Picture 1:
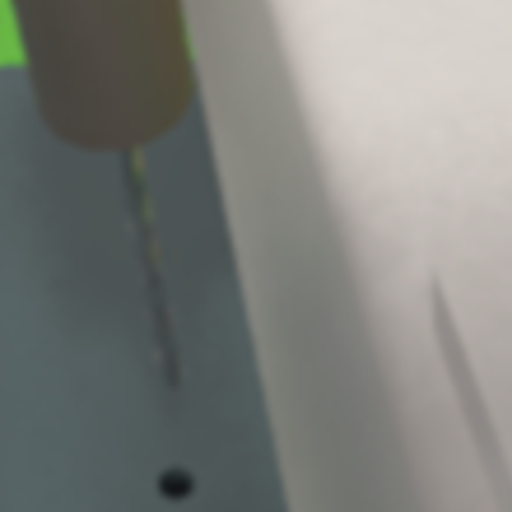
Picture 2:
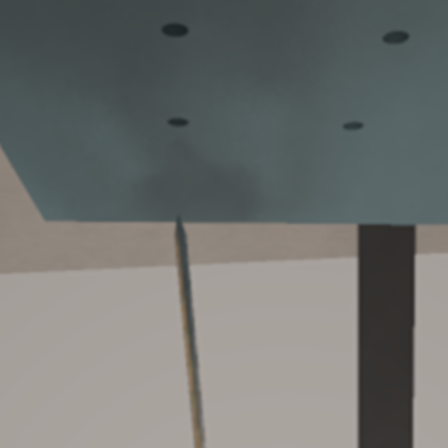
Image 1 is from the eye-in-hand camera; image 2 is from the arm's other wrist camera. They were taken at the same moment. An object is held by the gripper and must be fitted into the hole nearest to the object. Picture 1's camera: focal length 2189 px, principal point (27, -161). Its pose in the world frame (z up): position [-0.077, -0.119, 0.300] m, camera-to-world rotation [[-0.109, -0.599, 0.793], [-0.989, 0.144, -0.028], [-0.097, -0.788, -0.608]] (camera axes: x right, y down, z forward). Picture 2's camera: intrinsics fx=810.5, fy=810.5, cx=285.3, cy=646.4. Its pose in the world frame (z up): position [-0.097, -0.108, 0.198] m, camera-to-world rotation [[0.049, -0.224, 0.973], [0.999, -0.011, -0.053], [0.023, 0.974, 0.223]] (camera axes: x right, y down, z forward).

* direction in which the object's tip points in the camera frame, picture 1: [0.15, 0.70, 0.70]
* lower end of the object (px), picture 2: (178, 215)
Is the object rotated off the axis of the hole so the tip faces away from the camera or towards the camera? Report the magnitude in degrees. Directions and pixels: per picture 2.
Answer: 8 degrees away
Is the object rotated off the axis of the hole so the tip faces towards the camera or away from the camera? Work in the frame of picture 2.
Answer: away
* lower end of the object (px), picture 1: (175, 390)
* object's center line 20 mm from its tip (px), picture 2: (191, 357)
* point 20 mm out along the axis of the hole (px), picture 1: (160, 321)
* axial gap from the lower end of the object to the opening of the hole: 12.0 mm
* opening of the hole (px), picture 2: (178, 122)
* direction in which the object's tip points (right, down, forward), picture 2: [-0.09, -0.99, -0.10]
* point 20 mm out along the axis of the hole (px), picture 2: (185, 275)
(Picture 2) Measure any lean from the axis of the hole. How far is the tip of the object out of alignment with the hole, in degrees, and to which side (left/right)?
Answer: 3 degrees, left
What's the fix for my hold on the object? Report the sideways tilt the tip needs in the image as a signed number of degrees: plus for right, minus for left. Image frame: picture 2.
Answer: 3°
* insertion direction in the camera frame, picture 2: [-0.02, -0.97, -0.22]
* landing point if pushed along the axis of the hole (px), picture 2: (173, 121)
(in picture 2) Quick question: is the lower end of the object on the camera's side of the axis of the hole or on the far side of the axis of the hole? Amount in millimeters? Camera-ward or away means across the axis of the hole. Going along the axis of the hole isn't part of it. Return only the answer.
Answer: 0.1 mm to the camera's side
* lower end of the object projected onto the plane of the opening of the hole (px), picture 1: (183, 485)
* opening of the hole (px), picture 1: (175, 484)
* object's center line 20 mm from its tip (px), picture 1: (145, 243)
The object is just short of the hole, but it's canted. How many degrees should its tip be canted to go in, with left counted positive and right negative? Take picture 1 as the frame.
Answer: +3°
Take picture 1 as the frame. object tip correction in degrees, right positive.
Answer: -3
